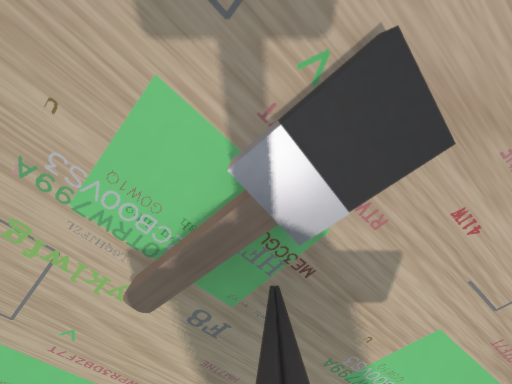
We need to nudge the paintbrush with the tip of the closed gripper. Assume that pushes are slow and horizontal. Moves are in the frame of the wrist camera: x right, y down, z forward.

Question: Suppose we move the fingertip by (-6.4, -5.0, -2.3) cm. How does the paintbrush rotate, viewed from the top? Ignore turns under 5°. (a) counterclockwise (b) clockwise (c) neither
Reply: b
